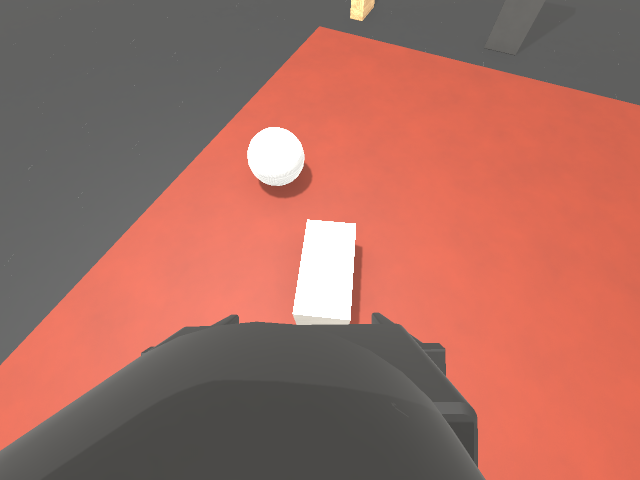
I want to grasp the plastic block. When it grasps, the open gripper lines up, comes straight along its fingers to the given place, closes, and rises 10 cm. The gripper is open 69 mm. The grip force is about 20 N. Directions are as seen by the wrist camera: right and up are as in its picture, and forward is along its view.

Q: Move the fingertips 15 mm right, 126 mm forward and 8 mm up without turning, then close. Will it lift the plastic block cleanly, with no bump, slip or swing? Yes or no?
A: Yes

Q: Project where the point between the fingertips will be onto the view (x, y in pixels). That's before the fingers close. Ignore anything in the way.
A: [327, 276]

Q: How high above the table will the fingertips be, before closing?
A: 42 mm

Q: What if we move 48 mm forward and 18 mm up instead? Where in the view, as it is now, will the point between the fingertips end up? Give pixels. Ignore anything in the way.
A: [308, 276]

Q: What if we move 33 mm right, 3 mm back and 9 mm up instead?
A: [368, 305]

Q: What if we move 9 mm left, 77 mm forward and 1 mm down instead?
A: [299, 295]

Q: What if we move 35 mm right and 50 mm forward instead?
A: [359, 301]
